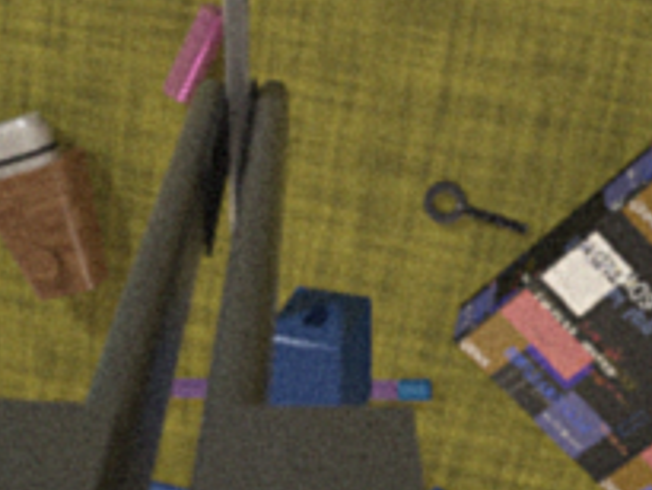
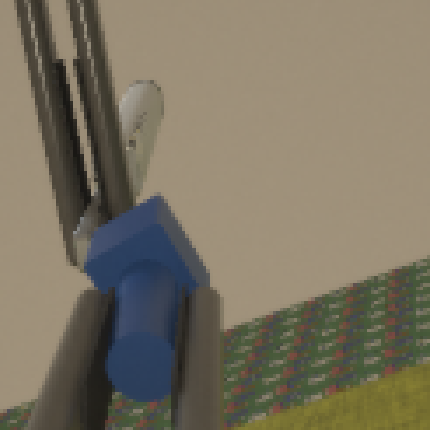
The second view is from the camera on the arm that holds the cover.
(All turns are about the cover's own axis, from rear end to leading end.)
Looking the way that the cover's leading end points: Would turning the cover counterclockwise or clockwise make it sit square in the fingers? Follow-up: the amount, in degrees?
28.5° clockwise
